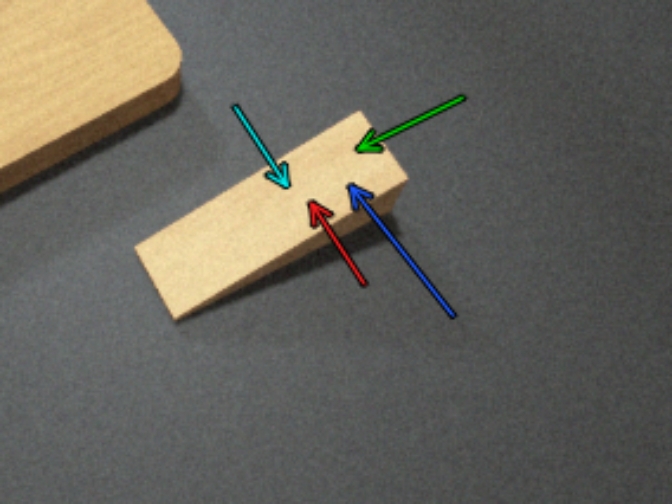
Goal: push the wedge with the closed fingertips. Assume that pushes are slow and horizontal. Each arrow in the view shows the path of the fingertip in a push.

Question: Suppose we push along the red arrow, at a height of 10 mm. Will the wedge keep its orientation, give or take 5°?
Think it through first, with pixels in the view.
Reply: The push goes from (364, 283) to (311, 204).
In the view, it goes mostly up.
The center of mass is at (294, 206).
The push's line passes right of the center of mass.
Pushing up, right of the center of mass, turns it counterclockwise.
Answer: No.
